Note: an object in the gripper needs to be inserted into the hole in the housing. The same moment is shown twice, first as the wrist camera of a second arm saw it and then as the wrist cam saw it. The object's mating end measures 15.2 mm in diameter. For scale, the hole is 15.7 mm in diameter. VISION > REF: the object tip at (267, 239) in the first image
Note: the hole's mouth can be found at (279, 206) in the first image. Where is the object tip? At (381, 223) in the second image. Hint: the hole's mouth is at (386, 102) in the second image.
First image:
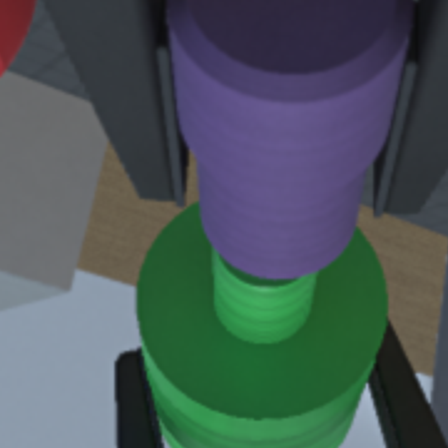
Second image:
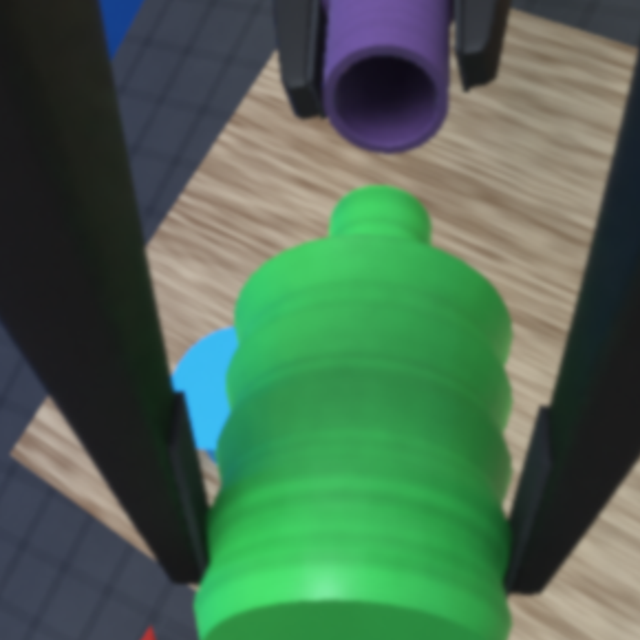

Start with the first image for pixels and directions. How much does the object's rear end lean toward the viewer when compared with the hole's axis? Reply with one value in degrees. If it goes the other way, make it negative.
0
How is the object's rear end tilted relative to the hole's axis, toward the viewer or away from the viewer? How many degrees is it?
0°
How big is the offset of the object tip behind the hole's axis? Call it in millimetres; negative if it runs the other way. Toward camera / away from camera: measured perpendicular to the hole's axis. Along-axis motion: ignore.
5
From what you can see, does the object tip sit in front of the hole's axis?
no
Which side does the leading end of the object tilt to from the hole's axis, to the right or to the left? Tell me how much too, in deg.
right, 1°
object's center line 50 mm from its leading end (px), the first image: (257, 358)
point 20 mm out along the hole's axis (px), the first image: (275, 271)
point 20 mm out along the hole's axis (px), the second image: (382, 200)
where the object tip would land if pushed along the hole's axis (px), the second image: (385, 128)
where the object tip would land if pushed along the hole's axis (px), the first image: (270, 173)
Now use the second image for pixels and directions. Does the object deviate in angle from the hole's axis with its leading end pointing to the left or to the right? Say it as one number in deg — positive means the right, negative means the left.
1
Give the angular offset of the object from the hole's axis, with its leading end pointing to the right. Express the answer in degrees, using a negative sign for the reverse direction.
1
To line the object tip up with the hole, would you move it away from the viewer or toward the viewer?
toward
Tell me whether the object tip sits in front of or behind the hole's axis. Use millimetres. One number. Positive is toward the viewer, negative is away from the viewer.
-5
